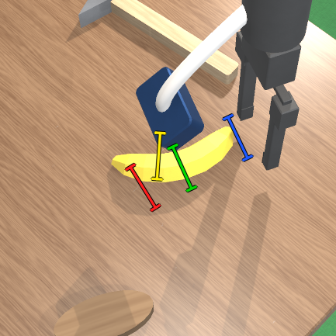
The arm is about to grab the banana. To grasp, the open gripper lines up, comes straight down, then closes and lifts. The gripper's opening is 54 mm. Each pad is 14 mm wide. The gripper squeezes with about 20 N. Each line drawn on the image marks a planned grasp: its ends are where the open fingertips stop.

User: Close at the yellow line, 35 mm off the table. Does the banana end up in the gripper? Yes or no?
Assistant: No
